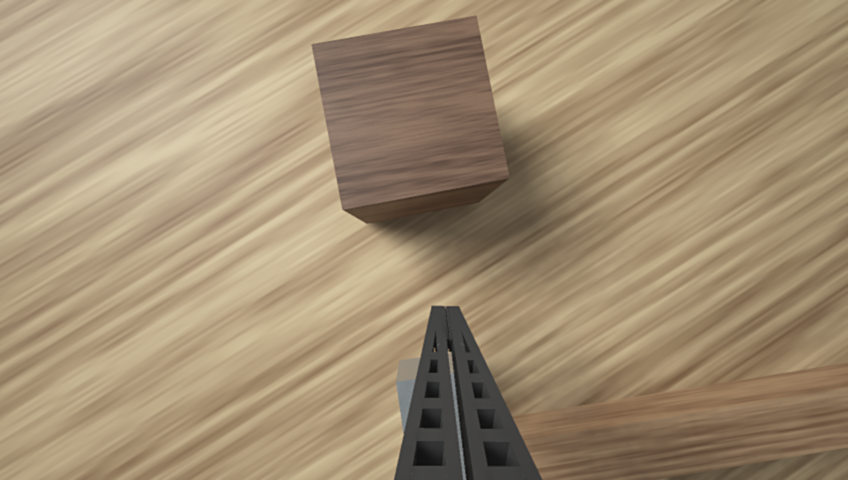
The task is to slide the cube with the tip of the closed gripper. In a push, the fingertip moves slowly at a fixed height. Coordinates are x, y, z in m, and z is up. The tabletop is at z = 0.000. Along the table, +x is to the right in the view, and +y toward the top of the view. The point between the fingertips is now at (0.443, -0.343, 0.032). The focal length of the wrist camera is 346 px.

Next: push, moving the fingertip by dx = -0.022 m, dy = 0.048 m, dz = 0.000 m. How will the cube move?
It slides, and turns clockwise by about 20° (seen from above).

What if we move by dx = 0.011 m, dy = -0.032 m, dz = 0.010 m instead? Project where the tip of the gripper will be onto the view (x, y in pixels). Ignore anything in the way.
(483, 422)
